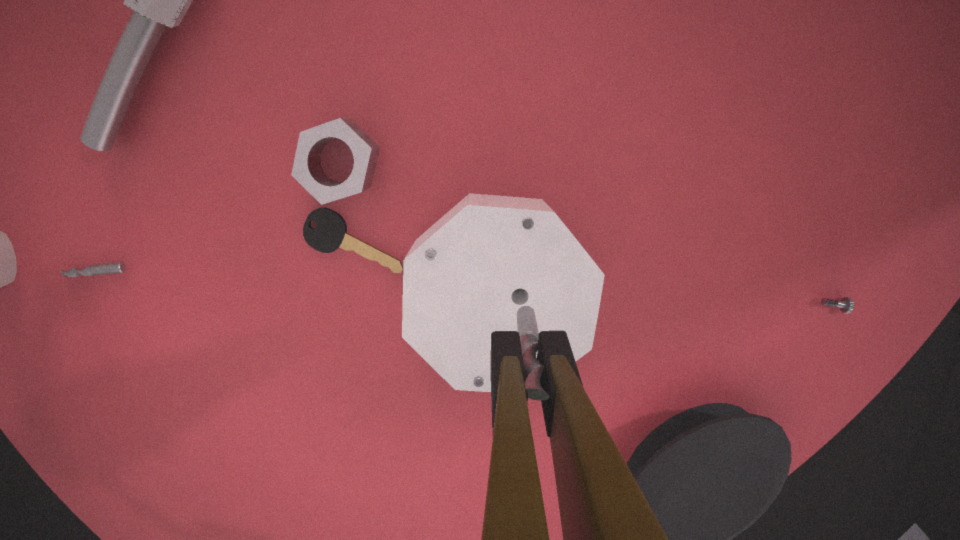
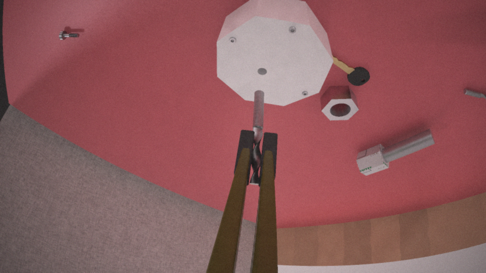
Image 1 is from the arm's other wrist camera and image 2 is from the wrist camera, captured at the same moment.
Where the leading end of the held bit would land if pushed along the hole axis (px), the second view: [261, 72]
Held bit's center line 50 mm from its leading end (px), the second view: [256, 165]
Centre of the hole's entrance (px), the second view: [262, 71]
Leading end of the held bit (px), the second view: [259, 92]
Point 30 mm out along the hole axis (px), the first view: [527, 328]
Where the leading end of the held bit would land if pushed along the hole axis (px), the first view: [521, 294]
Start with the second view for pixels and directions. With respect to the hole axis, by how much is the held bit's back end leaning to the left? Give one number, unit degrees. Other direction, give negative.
-3
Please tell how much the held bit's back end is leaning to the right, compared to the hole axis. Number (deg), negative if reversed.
+3
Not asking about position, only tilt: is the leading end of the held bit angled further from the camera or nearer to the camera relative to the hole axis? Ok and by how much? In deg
Nearer, 5 degrees
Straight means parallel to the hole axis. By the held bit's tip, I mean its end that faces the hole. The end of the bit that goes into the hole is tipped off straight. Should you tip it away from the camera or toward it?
away
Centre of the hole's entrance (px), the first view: [520, 296]
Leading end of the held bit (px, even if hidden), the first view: [525, 314]
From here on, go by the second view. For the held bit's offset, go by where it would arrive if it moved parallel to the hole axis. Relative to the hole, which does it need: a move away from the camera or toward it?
toward
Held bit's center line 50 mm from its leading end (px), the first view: [533, 374]
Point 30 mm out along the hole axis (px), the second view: [258, 103]
